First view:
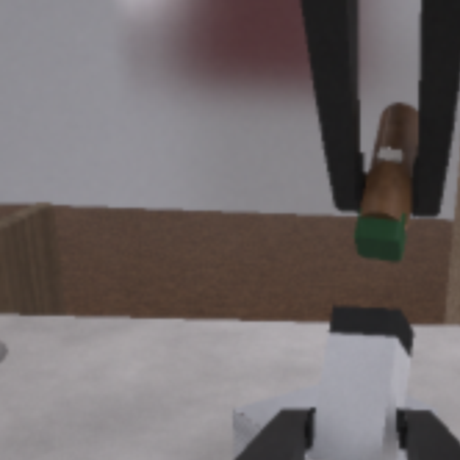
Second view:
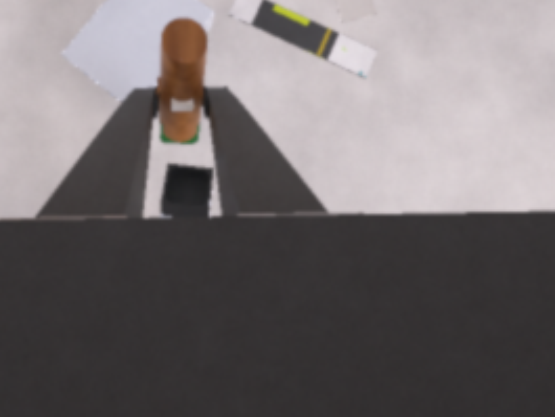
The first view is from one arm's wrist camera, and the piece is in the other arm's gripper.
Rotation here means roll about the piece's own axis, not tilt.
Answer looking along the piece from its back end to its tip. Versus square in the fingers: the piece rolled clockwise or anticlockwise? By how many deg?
0°
